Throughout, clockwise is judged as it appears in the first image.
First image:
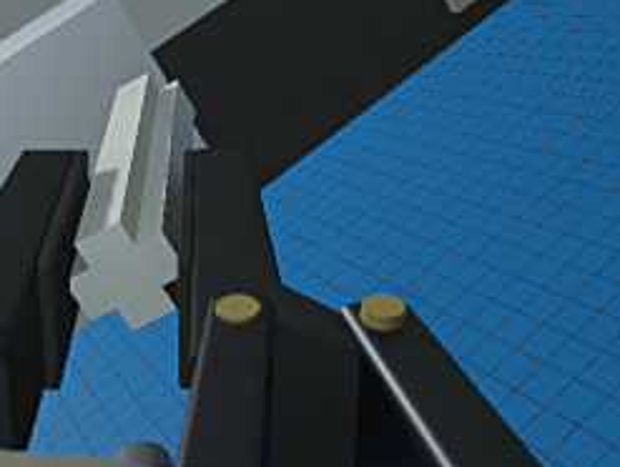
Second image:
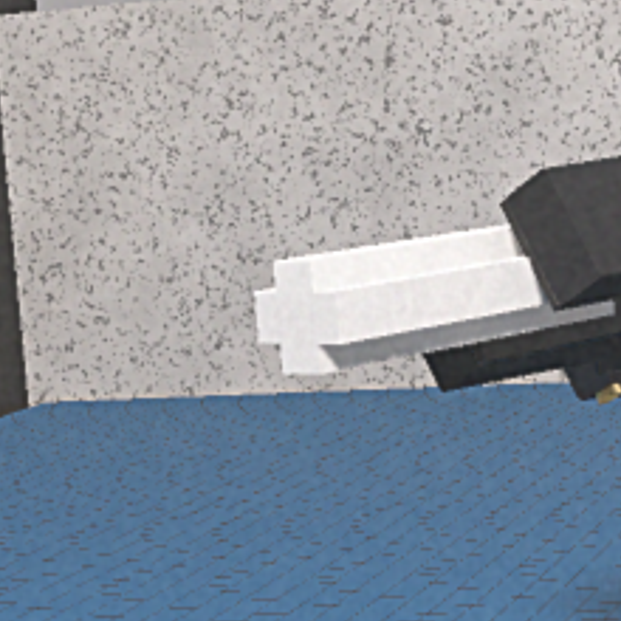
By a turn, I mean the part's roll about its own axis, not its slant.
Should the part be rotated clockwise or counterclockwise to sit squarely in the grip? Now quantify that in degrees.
clockwise, 29°

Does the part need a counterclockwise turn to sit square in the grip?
no

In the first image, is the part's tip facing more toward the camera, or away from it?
away
